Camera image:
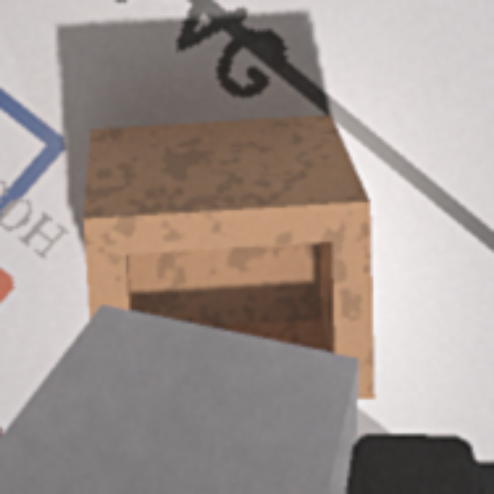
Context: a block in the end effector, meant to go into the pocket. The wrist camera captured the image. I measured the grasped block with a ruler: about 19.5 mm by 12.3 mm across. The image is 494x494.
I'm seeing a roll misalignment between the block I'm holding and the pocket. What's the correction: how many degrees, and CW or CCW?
3° CCW

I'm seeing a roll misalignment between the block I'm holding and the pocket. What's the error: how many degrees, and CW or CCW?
3° CW

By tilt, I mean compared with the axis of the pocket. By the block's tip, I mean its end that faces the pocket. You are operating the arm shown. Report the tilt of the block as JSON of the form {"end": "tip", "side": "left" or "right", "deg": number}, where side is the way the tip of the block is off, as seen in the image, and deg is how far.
{"end": "tip", "side": "right", "deg": 19}

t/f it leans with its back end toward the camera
true

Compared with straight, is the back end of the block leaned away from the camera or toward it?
Toward the camera

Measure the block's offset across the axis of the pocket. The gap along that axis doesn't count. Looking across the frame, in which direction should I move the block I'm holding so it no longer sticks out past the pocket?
To the right.

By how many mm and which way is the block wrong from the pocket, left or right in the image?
1.7 mm left

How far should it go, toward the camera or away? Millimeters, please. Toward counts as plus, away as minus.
-10.6 mm

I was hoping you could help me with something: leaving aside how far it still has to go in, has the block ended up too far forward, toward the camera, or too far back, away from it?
forward
